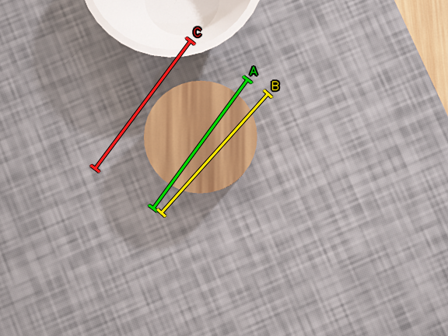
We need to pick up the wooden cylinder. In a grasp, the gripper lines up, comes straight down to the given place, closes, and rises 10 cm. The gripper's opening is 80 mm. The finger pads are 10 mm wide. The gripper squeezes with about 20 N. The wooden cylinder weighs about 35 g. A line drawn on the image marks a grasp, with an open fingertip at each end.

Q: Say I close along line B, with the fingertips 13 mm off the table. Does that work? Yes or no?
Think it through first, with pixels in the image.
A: Open fingertips: (161, 212) and (267, 93)
Way in: clear.
The fingers overlap it by 14 mm from their tips.
Width at the pads: 50 mm
Once gripped, the pads press on it about 10° from head-on.
Weight: about 35 g
Center of mass: (203, 140), 9 mm horizontally from the middle of where it's gripped
The pads can hold that.
Answer: Yes
